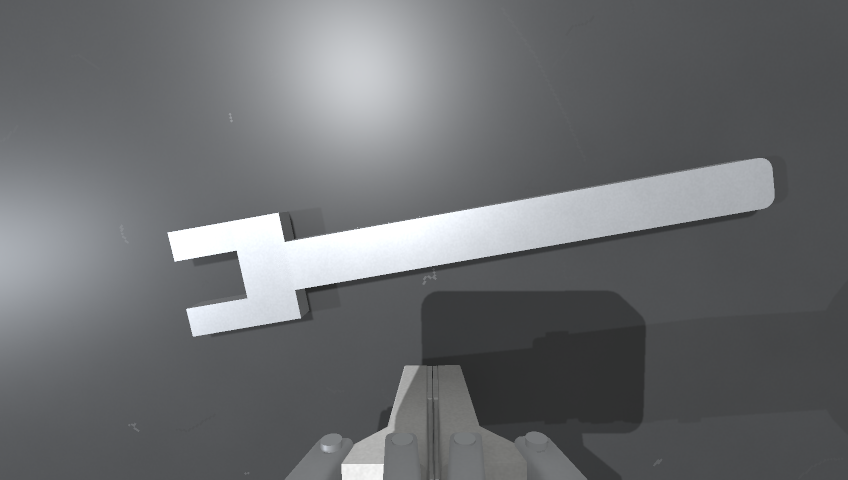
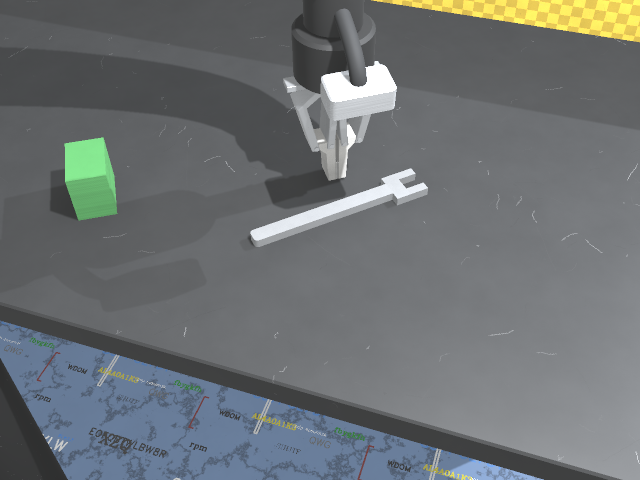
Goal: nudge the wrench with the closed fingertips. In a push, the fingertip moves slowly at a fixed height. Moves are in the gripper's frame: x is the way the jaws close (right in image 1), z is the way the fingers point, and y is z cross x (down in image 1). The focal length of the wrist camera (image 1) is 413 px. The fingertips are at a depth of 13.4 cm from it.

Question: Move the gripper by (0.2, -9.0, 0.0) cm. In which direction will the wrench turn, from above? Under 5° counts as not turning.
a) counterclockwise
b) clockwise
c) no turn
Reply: b
